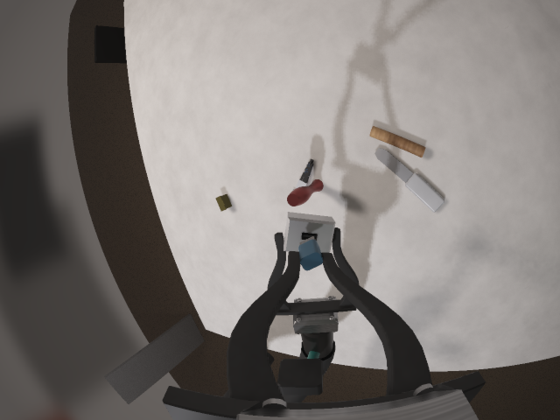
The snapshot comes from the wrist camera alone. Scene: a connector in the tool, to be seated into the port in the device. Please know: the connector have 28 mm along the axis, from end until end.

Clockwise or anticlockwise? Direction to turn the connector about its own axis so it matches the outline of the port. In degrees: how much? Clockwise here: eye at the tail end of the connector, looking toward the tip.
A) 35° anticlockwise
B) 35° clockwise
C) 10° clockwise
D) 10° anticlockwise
B
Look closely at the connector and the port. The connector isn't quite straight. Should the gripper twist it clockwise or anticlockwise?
clockwise
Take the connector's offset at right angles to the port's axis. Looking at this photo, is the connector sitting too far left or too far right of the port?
It's sitting too far left.
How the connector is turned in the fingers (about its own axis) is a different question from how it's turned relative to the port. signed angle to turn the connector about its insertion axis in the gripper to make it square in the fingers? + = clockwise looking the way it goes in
+31°
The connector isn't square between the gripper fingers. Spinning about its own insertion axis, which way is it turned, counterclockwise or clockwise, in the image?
counterclockwise
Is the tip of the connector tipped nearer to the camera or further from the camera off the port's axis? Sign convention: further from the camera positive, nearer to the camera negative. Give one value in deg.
-2
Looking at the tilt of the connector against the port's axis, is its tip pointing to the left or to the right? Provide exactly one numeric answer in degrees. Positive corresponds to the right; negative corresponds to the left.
+1
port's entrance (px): (309,236)
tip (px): (307,242)
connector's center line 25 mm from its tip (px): (310,258)
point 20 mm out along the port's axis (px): (312,247)
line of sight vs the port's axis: 21°
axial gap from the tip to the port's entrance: 6.3 mm
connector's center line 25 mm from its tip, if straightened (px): (311,257)
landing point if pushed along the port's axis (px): (307,238)
